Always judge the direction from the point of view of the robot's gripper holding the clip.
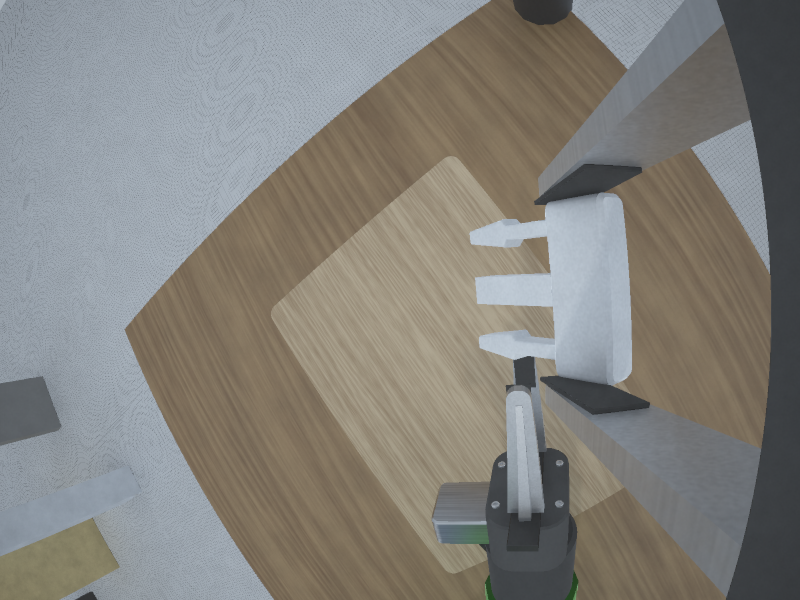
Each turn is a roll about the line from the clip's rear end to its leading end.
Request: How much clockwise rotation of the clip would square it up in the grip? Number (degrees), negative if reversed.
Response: 5
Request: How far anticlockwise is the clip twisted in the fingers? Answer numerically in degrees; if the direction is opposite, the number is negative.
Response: 5
